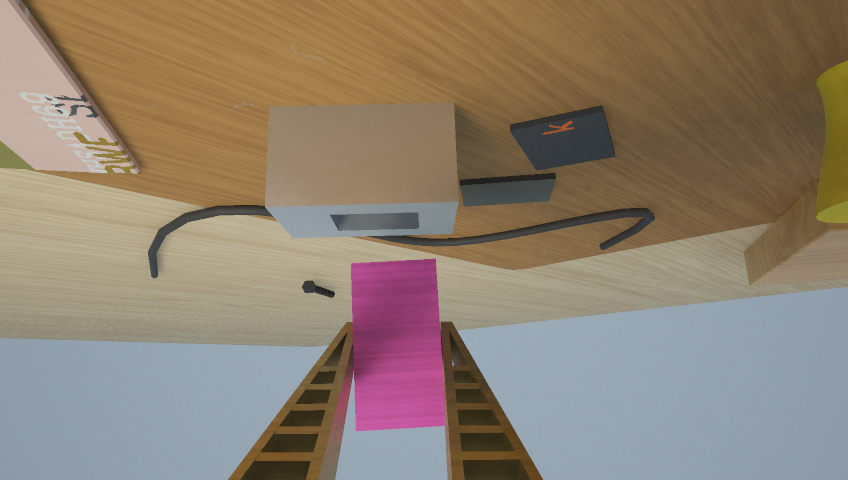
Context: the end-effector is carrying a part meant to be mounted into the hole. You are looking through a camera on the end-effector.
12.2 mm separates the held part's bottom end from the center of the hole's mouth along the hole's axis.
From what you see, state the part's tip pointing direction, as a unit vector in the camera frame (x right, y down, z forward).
[-0.06, -0.98, 0.21]

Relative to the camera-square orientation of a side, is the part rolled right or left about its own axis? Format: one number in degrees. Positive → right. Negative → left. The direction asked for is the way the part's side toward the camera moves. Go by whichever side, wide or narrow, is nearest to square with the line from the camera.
-2

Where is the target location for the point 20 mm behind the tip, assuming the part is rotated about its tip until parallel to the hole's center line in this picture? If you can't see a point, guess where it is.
[395, 347]

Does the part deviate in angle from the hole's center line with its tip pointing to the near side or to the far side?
Near side

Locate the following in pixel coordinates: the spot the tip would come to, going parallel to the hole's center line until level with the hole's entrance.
[393, 218]

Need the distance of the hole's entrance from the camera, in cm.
14.5 cm

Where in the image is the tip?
[394, 265]

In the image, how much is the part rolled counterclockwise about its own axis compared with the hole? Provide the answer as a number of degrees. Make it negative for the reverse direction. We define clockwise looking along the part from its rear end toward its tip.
0

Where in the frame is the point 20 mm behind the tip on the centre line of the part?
[398, 347]

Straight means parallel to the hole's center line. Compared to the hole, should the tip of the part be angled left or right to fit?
Right.

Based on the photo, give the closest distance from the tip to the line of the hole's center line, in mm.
5.2
